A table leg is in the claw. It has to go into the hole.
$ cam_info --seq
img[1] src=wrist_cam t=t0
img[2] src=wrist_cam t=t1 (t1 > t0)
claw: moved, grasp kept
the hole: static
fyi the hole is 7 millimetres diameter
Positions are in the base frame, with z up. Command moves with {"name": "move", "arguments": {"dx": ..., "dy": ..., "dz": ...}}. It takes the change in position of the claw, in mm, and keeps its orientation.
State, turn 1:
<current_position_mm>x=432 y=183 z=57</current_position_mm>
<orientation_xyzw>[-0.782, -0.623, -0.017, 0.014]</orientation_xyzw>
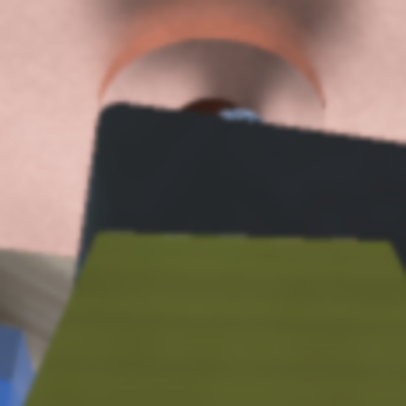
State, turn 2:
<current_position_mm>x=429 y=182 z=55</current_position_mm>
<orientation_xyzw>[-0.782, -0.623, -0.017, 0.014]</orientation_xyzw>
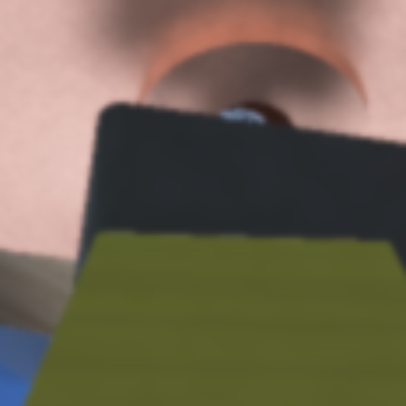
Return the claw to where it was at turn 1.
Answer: {"name": "move", "arguments": {"dx": 3, "dy": 1, "dz": 2}}
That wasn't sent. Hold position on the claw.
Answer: {"name": "move", "arguments": {"dx": 0, "dy": 0, "dz": 0}}
